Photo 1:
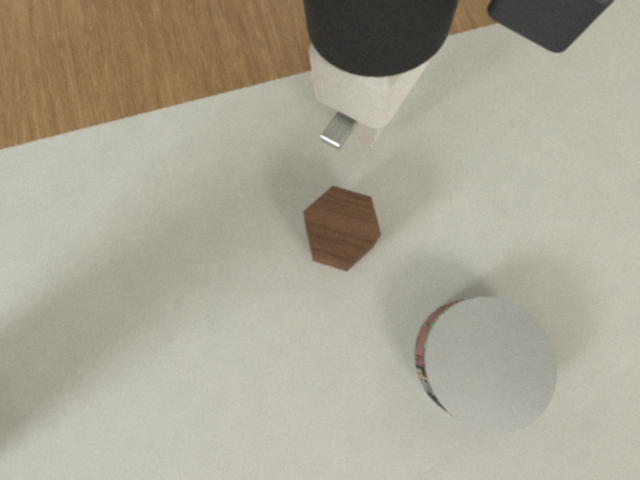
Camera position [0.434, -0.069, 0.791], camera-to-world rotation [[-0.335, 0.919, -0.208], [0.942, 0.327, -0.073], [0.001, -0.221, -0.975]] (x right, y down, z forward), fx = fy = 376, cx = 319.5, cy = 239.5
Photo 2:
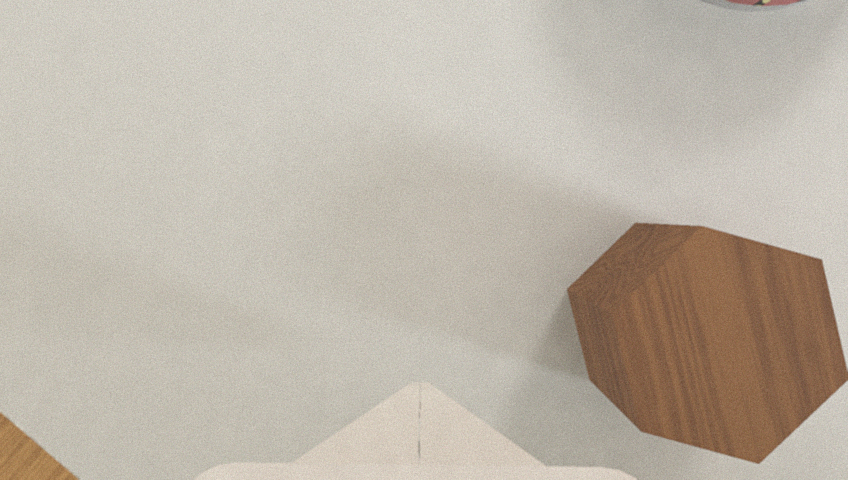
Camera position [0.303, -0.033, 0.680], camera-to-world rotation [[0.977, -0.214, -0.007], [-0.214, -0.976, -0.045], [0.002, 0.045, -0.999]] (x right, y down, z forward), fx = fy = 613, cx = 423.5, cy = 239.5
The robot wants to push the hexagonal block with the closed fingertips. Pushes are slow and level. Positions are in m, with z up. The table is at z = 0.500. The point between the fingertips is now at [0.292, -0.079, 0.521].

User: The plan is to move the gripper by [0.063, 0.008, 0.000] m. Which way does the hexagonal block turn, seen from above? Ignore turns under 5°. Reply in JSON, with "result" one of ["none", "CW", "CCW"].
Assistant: {"result": "CW"}

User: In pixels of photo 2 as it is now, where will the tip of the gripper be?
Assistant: [647, 312]

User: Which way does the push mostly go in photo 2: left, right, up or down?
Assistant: right
